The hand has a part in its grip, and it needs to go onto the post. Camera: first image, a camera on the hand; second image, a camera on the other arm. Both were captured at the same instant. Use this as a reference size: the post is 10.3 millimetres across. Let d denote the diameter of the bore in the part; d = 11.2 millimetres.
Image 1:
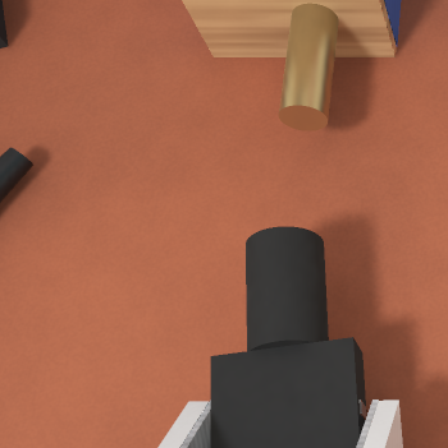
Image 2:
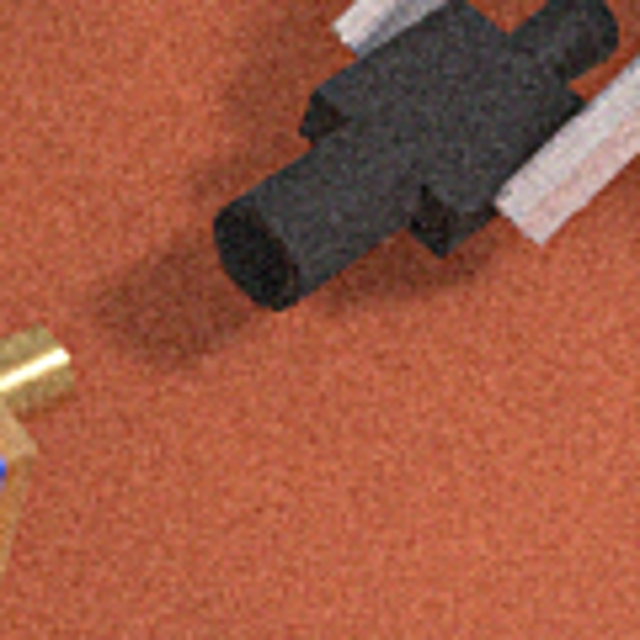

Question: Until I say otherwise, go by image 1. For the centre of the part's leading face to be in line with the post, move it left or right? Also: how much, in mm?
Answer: Right, 0.7 mm
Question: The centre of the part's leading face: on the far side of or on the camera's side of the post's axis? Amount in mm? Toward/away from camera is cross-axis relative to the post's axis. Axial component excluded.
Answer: Camera's side, 1.6 mm
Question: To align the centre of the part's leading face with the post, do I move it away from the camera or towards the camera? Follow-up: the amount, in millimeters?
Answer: Away, 1.6 mm
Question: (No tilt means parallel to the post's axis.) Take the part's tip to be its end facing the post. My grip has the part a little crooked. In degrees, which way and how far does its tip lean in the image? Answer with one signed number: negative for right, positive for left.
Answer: 7.5°
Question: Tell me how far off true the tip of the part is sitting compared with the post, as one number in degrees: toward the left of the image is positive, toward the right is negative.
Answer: 7.5°
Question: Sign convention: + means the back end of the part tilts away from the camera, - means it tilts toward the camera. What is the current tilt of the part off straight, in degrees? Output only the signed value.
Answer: -2.7
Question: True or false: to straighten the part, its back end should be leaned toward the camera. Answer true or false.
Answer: false
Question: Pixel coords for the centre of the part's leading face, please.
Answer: [285, 243]
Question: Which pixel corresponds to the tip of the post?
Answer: [303, 118]
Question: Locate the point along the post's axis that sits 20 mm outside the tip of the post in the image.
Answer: [293, 200]
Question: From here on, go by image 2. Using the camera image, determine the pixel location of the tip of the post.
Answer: [50, 363]
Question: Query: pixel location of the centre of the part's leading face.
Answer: [254, 259]
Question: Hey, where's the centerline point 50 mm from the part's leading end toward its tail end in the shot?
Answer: [491, 92]
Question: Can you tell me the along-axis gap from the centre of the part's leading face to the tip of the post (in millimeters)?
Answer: 30.6 mm
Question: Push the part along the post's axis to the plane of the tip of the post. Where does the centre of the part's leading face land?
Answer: [52, 356]
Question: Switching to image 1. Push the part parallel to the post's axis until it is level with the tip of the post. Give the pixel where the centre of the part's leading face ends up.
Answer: [300, 114]
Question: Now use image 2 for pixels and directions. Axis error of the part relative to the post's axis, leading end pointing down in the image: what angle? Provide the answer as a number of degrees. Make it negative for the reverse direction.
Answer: 7.3
